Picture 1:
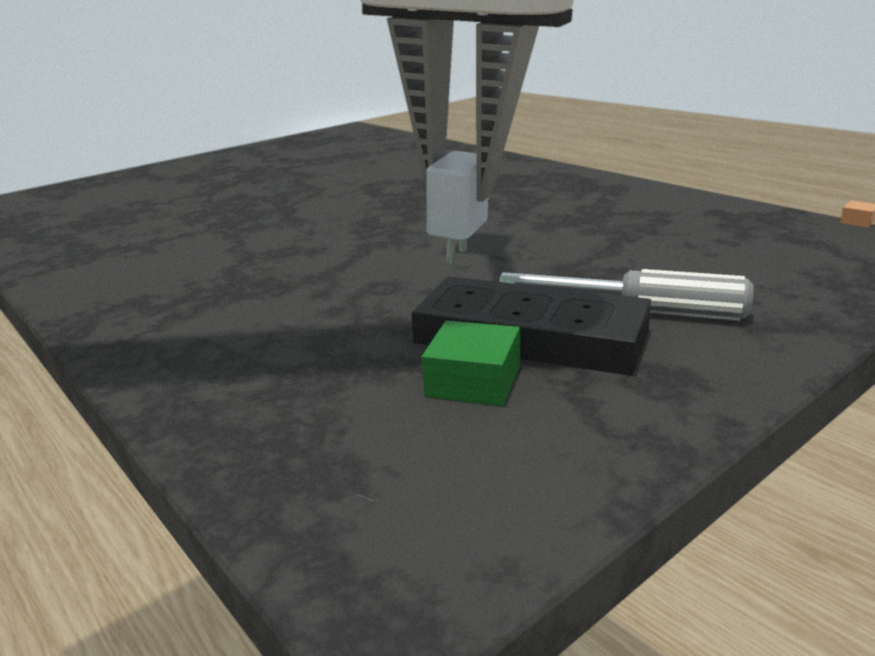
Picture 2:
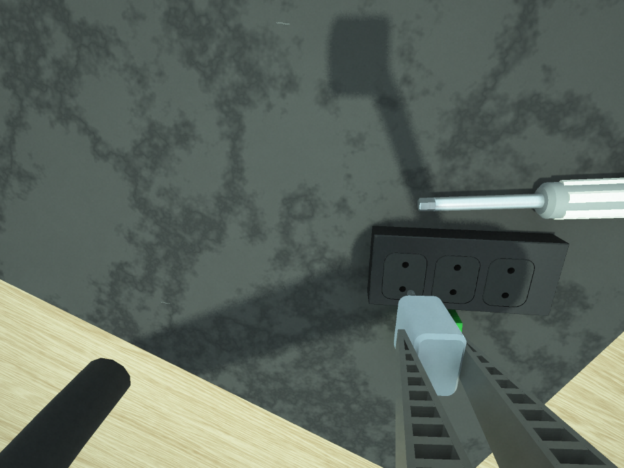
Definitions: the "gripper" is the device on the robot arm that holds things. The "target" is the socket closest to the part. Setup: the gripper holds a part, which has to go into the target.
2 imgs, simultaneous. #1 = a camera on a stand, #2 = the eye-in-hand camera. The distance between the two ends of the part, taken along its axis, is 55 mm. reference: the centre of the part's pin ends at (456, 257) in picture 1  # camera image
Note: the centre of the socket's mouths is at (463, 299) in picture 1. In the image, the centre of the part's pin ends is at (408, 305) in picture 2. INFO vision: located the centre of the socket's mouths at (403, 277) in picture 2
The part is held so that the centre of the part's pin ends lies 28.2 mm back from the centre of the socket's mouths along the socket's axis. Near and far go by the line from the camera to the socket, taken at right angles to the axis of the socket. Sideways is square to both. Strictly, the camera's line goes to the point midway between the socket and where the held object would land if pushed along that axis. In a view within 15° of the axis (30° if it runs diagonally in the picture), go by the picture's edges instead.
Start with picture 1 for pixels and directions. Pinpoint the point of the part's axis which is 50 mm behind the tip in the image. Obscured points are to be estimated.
(459, 169)
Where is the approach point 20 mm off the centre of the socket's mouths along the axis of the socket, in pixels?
(462, 267)
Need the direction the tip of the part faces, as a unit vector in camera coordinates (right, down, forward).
[-0.01, 0.87, 0.49]
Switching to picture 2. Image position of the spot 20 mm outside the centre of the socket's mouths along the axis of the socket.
(408, 291)
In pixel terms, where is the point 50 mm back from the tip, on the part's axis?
(434, 361)
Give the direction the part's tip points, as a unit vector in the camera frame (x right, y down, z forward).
[0.03, -0.34, 0.94]
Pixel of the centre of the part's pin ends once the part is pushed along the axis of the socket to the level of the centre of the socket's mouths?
(401, 284)
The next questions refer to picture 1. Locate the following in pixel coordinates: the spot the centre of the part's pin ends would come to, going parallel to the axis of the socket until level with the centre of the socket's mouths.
(458, 303)
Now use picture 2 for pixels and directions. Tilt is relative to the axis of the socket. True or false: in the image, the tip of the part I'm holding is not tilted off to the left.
False
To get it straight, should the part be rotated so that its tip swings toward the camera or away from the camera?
Away from the camera
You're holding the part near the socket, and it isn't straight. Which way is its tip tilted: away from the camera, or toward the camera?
toward
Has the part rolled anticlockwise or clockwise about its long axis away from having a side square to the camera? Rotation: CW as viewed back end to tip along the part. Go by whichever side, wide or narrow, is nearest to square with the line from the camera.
clockwise
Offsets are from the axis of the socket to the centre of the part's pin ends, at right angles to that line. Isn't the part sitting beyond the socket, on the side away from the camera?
Yes
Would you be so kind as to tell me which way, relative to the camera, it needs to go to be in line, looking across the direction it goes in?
Toward the camera
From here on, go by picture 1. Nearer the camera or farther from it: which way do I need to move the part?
Farther from it.
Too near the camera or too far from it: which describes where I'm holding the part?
Too near the camera.
